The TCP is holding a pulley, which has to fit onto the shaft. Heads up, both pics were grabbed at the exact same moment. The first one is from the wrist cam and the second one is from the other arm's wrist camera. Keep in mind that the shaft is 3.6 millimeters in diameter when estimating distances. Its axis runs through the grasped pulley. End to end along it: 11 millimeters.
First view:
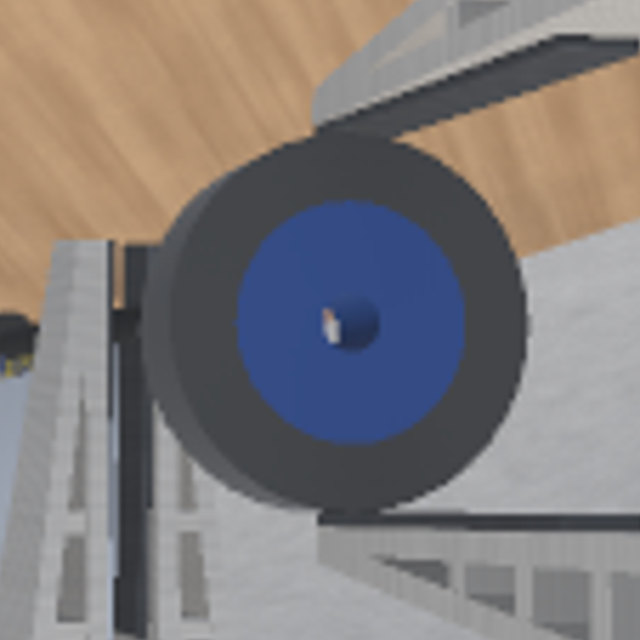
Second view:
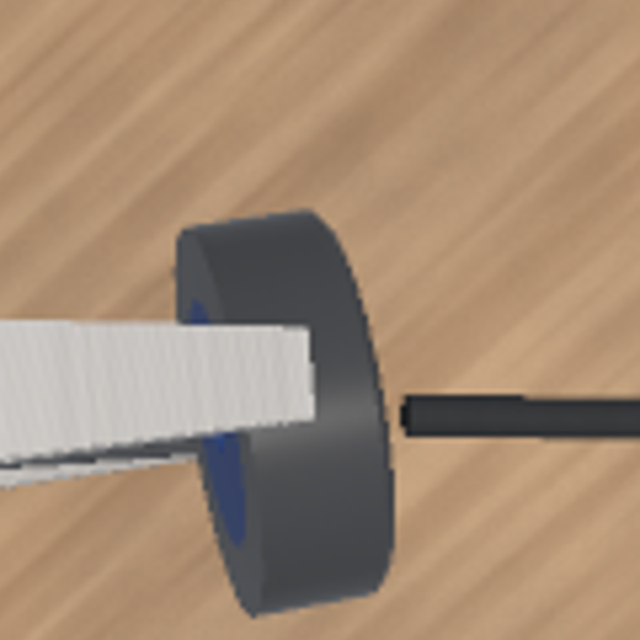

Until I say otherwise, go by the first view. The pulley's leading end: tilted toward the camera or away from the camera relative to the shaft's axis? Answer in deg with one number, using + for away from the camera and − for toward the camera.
+10.3
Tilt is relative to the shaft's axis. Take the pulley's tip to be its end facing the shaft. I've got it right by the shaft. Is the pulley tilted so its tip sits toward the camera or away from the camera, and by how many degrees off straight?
Tip away from the camera, 10.3°
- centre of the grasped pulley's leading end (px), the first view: (311, 331)
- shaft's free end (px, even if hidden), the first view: (273, 300)
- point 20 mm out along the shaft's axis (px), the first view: (388, 281)
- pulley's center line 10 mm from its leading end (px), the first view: (349, 323)
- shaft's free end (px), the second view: (405, 415)
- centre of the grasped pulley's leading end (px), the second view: (344, 402)
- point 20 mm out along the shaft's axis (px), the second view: (165, 410)
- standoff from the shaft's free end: 6 mm
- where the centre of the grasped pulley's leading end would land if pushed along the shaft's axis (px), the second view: (413, 404)
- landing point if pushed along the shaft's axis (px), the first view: (280, 336)
